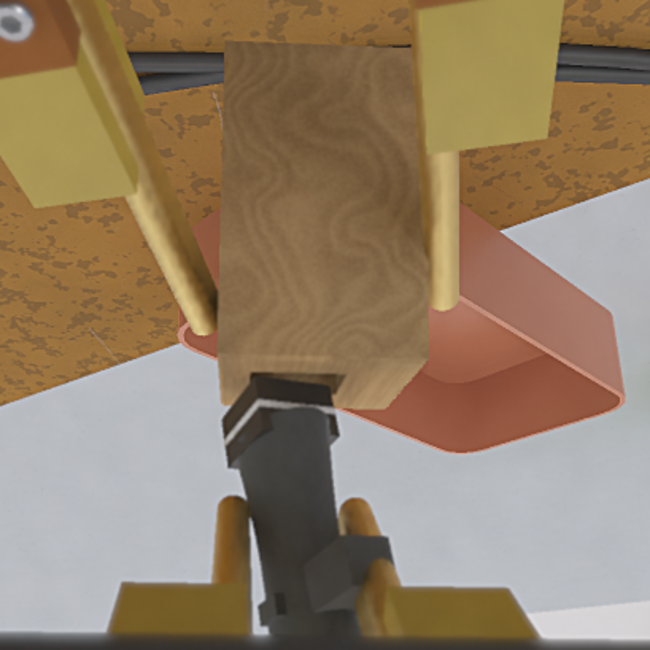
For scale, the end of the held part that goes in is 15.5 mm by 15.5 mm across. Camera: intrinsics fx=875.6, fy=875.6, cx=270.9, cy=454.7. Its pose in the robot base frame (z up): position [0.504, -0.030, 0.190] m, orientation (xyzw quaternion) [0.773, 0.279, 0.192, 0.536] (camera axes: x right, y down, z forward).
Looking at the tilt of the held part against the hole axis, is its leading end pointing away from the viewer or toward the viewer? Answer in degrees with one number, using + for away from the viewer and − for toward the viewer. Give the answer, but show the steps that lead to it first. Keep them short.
If it were straight, the held part would be seen about 78° from end-on
It's seen about 61° from end-on
Its tail end leans 78 - 61 = 17° toward the viewer, so its leading end points away from the viewer
Final answer: 17
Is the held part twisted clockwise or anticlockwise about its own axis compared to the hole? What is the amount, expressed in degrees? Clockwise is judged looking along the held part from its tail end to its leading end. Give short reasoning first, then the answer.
Across its leading end, its midline runs from [238, 396] to [308, 404]
Matched to the hole, that would run from [235, 405] to [312, 396]
So it's rolled about 24° clockwise
Final answer: 24 degrees clockwise
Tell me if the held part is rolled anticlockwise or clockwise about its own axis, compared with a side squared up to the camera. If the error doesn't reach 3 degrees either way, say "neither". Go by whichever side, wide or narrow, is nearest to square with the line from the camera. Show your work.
Across its leading end, its midline runs from [238, 396] to [308, 404]
Square to the camera, that would run from [235, 407] to [312, 394]
So it's rolled about 30° clockwise
Final answer: clockwise
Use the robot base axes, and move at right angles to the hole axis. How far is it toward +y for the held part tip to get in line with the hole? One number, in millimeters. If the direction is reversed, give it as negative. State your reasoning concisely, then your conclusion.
Move to the right ≈ 3.9 mm, along [0.76, 0.64, 0.02]
Move away from the viewer ≈ 0.1 mm, along [0.63, -0.75, -0.21]
y: 3.9 × 0.64 + 0.1 × -0.75 = 2.4 mm
Final answer: 2.4
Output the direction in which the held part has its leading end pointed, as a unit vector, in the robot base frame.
[-0.05, -0.17, -0.98]
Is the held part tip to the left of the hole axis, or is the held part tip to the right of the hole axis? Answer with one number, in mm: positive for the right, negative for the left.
-3.9
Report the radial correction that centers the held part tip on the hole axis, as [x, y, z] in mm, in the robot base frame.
[3.1, 2.4, 0.0]
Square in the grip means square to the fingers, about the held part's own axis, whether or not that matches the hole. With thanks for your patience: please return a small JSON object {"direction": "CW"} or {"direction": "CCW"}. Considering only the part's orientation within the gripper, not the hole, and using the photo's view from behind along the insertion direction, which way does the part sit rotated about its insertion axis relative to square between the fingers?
{"direction": "CW"}
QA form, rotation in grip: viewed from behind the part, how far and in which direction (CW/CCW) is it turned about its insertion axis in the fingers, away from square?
23° CW
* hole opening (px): [295, 383]
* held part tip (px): [274, 400]
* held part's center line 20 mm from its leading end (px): [290, 497]
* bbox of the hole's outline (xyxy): [248, 371, 346, 394]
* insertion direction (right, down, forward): [0.01, -0.99, 0.15]
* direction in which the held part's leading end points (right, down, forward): [-0.14, -0.89, 0.44]
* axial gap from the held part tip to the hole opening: 3.3 mm
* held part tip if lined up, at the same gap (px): [295, 400]
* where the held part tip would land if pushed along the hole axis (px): [274, 383]
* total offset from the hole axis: 3.9 mm
